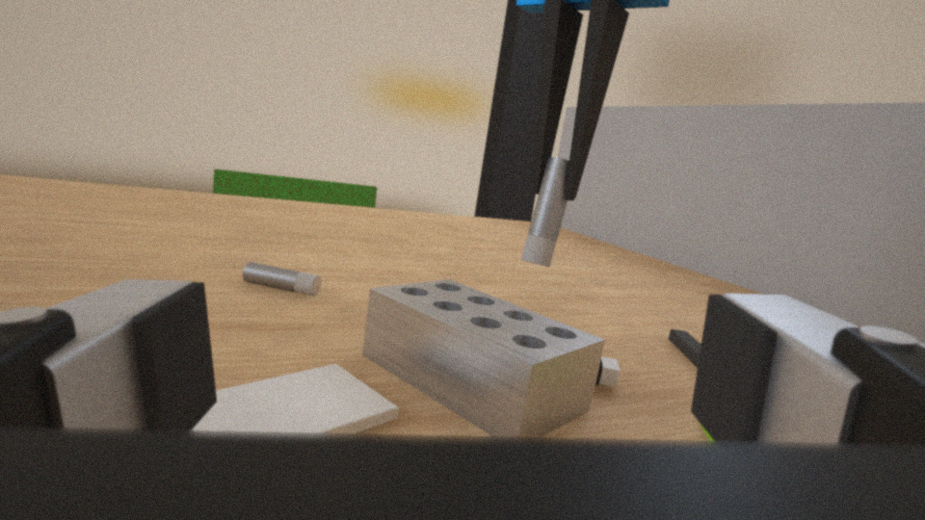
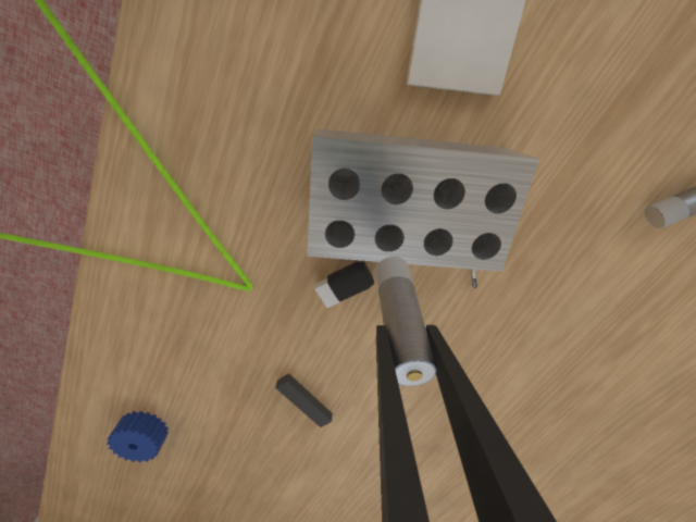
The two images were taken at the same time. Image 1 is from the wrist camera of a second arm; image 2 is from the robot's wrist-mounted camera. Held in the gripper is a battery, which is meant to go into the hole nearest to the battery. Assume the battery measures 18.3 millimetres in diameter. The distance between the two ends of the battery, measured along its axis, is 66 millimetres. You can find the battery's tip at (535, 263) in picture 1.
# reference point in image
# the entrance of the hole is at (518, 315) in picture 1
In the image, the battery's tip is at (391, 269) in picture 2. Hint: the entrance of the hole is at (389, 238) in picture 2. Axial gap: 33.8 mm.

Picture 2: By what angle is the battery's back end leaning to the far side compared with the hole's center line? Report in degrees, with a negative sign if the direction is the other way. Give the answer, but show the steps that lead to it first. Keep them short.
If it were straight, the battery would be seen about 28° from end-on
It's seen about 41° from end-on
Its back end leans 41 - 28 = 13° to the far side, so its tip points to the near side
So: 13
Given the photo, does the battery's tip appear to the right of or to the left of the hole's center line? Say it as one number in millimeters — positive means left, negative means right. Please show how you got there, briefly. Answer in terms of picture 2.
Tip at (391, 269), hole at (389, 238)
Gap along the axis ≈ 33.8 mm
Pushed straight in, it lands at (385, 244)
Its miss has a component of 6.0 px left
Scale that way ≈ 1.59 px/mm
Offset = 6.0 / 1.59 = 3.8 mm
So: 3.8
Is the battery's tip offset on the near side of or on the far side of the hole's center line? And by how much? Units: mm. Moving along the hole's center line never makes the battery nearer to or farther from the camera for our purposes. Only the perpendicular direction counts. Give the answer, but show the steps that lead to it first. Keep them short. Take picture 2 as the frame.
Picture 2: tip at (391, 269), hole at (389, 238)
Picture 1: tip at (535, 263), hole at (518, 315)
Let g be the gap along the axis, d the offset away from picture 2's camera, and s the offset to the right in picture 2
s ≈ -3.8 mm
In picture 2 it looks 16.5 mm out along the axis: 0.4 g + 0.92 d + 0.02 s = 16.5
In picture 1 it looks 33.1 mm out along the axis: 0.96 g + 0.29 d + 0.06 s = 33.1
Solving: g = 33.7 mm, d = 3.4 mm
So: Far side, 3.4 mm
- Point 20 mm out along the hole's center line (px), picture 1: (524, 284)
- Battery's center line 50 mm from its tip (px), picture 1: (556, 185)
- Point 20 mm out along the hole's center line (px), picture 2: (393, 251)
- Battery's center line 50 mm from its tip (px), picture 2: (407, 343)
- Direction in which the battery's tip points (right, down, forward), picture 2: [-0.04, -0.62, 0.78]
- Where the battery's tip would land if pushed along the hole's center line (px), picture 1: (525, 315)
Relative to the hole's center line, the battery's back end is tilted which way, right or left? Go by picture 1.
Right
